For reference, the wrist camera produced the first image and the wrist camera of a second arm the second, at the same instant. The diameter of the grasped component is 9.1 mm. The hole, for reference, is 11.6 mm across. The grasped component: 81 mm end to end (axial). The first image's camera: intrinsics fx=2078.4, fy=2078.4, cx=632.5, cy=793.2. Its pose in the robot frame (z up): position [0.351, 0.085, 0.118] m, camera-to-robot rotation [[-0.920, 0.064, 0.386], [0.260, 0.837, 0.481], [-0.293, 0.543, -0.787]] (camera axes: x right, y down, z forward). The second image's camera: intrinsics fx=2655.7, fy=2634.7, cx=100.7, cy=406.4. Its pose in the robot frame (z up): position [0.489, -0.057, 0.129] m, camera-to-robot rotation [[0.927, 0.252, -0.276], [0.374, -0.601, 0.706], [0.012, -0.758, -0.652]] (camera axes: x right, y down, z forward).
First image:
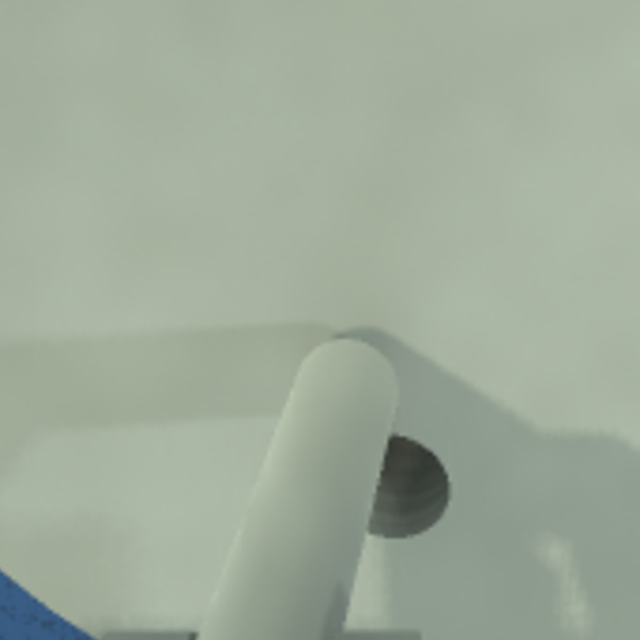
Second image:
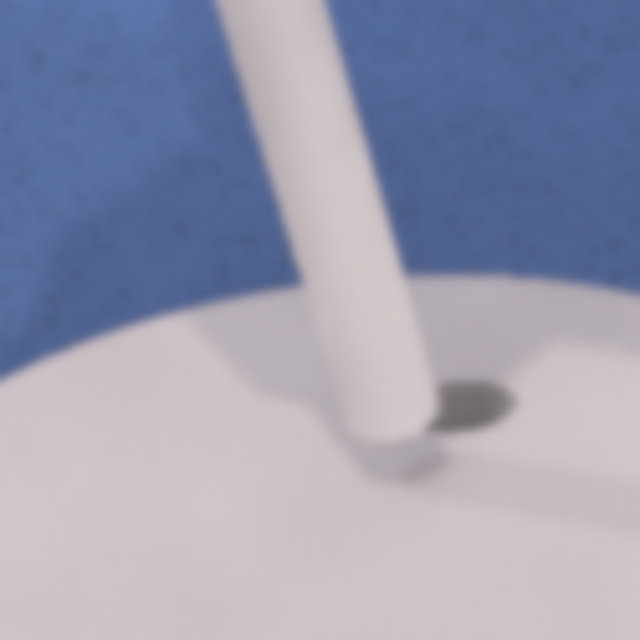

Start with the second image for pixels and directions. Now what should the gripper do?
Tilt the grasped component's tail end 7° to the right and 7° further from the camera, pivoting on its leading end. Shift the grasped component 6.6 mm to the right and 12.5 mm further from the camera. Then guide it straight in.
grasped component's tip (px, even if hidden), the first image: [348, 385]
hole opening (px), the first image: [390, 487]
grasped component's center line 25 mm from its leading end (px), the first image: [317, 485]
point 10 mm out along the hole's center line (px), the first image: [378, 542]
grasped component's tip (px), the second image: [394, 419]
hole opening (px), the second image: [460, 406]
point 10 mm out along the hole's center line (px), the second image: [450, 320]
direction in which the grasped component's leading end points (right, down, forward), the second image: [0.29, 0.80, 0.53]
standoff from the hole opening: 6.0 mm
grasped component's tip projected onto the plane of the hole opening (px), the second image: [401, 472]
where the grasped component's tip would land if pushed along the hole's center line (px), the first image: [356, 354]
